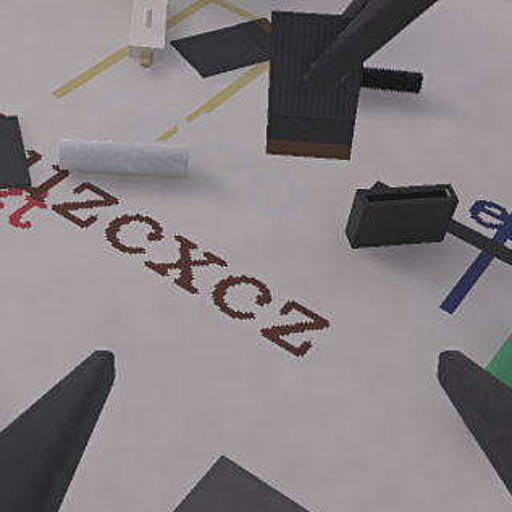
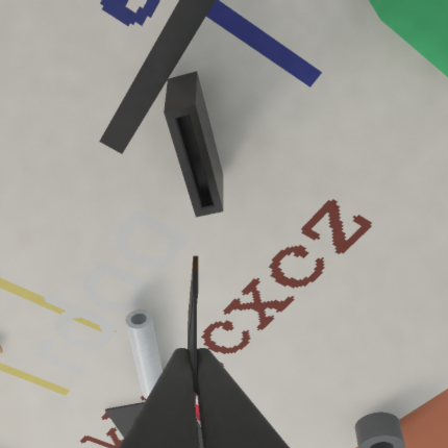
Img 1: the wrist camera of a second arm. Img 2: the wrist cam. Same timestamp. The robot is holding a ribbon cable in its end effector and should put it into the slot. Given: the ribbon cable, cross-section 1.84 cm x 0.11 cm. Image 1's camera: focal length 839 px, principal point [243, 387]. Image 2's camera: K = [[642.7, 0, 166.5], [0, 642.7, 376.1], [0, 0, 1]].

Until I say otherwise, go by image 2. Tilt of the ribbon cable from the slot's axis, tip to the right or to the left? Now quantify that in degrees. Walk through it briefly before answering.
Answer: Tip at [192, 286]
20 mm back along its center line: [192, 363]
If it were straight, that would be at [189, 357]
The difference has a component of 2.6 px to the right
At about 5.17 px/mm, that's 2.6 / 5.17 = 0.5 mm
Its back end leans asin(0.5 / 20) = 1° that way, so its tip points to the left
Answer: left, 1°
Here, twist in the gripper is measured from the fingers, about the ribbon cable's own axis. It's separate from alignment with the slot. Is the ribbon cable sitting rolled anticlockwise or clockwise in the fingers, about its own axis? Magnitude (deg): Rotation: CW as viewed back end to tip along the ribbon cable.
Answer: clockwise, 2°
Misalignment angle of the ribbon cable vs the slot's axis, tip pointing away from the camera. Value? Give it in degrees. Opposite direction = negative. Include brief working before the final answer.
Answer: Tip at [192, 286]
20 mm back along its center line: [192, 363]
If it were straight, that would be at [189, 357]
The difference has a component of 6.8 px further from the camera
At about 3.43 px/mm, that's 6.8 / 3.43 = 2.0 mm
Its back end leans asin(2.0 / 20) = 6° that way, so its tip points nearer to the camera
Answer: -6
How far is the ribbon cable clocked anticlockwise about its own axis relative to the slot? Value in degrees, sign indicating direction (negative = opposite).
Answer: -18
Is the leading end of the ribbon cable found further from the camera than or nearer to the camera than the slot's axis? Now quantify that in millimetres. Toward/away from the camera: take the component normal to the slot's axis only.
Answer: further, 24.4 mm
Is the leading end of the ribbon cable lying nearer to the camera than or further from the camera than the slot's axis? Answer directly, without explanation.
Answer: further
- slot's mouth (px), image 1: [408, 195]
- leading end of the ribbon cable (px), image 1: [307, 155]
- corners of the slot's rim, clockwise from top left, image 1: [366, 194], [445, 189], [449, 195], [369, 200]
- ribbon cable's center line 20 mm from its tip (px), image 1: [315, 74]
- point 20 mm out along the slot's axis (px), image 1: [433, 120]
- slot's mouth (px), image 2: [195, 165]
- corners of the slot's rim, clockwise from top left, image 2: [176, 119], [188, 116], [212, 206], [202, 208]
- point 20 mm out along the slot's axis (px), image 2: [192, 229]
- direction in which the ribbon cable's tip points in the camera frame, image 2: [0.03, -0.82, 0.56]
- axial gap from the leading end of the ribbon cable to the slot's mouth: 7.3 mm
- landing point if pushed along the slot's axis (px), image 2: [193, 264]
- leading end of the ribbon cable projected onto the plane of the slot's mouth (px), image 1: [302, 182]
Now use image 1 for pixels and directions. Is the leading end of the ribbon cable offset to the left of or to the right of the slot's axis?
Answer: left
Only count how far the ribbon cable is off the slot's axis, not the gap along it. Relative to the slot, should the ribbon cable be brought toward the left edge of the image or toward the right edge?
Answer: It should be brought toward the right edge.
